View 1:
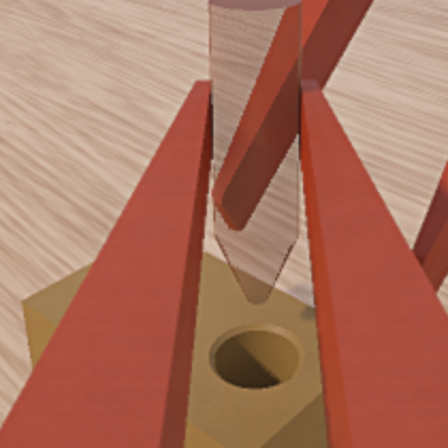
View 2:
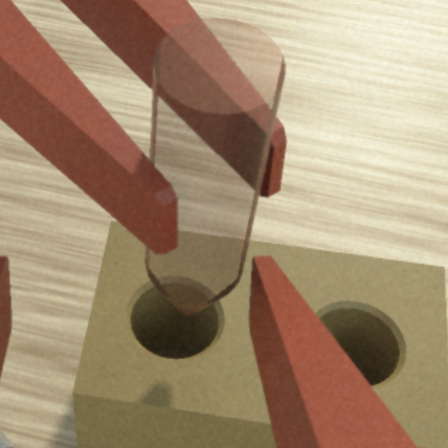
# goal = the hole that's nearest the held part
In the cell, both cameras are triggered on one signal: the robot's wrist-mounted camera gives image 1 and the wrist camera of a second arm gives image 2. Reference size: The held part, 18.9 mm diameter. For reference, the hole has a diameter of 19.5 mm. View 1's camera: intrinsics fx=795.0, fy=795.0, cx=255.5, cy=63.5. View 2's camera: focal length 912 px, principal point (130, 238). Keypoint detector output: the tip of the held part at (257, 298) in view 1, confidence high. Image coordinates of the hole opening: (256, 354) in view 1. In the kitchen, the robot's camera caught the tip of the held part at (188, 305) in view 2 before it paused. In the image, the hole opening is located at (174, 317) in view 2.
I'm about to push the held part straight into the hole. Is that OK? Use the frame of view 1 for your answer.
Not yet. Swing the held part's upper end 2° closer to the camera, pivoting on its bottom. Move the held part 1 mm left and 5 mm closer to the camera. Then slide it straight in.
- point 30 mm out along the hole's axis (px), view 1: (252, 239)
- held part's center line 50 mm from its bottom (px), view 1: (255, 91)
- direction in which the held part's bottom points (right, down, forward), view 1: [0.01, 0.95, 0.30]
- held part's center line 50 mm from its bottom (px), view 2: (208, 151)
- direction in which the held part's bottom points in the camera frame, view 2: [-0.01, 0.55, 0.83]
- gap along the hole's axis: 12 mm
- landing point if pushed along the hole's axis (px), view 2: (185, 333)
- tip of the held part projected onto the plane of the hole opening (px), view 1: (258, 340)
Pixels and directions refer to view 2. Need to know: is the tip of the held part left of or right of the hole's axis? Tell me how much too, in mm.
right, 3 mm
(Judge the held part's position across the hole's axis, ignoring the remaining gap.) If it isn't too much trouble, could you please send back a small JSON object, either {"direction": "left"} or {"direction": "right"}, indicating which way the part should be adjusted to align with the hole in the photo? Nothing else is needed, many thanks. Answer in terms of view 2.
{"direction": "left"}
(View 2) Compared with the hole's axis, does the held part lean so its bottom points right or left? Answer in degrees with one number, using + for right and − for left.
0
